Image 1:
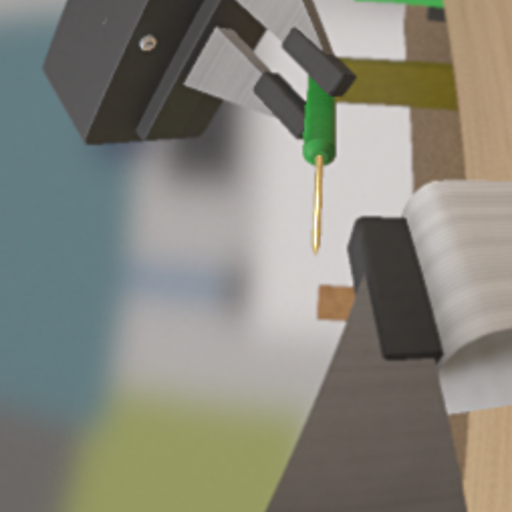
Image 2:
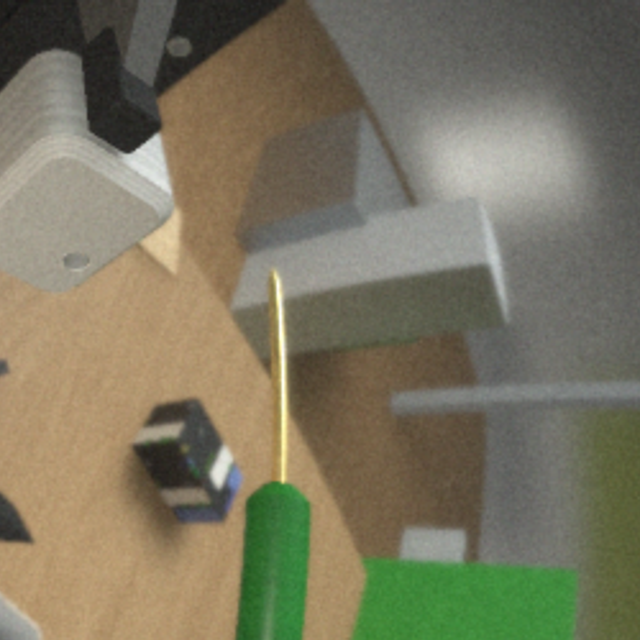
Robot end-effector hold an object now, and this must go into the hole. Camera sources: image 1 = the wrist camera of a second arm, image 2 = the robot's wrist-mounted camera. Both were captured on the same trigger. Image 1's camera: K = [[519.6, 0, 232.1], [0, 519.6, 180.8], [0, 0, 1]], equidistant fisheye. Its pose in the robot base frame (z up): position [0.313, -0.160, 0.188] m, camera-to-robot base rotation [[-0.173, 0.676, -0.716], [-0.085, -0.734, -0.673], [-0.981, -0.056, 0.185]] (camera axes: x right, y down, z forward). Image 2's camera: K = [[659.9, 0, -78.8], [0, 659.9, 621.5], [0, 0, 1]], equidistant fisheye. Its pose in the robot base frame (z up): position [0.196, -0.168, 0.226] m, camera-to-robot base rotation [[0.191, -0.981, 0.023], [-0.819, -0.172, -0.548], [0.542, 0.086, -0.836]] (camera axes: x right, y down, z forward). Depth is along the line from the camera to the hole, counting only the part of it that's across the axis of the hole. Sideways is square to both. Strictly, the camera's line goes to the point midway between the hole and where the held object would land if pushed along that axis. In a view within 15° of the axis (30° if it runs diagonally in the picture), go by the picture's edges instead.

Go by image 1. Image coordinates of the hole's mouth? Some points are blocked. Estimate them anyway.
(481, 250)

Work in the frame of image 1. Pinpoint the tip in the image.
(315, 255)

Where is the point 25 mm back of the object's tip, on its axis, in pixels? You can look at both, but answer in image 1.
(319, 172)

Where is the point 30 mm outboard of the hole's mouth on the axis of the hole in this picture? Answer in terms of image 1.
(432, 139)

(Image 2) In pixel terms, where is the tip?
(272, 267)

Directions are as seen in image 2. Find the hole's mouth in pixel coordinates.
(76, 261)

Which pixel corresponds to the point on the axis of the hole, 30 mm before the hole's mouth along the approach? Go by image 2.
(80, 430)

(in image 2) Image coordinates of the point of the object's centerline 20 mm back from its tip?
(279, 404)

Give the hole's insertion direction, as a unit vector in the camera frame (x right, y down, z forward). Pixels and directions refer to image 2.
[0.09, -0.98, 0.18]

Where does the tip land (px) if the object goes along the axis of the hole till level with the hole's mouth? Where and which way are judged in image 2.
(259, 217)

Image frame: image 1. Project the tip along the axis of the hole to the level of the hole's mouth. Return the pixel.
(321, 298)

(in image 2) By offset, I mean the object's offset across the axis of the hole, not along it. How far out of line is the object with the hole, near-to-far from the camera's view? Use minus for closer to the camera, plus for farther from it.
-7 mm

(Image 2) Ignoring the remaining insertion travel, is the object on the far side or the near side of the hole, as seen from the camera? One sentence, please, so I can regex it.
It is on the near side.

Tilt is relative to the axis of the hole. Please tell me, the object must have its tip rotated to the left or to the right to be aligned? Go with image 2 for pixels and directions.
To the left.

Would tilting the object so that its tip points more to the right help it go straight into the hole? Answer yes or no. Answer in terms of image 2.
no

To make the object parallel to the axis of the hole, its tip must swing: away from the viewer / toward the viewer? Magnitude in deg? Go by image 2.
Away, 8.2 degrees

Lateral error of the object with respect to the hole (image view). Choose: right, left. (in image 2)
Right

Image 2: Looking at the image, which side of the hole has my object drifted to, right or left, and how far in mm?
Right, 28 mm

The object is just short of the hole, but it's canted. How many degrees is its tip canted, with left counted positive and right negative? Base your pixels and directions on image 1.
+7.6°

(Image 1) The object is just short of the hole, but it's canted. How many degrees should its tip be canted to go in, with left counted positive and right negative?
-7.6°
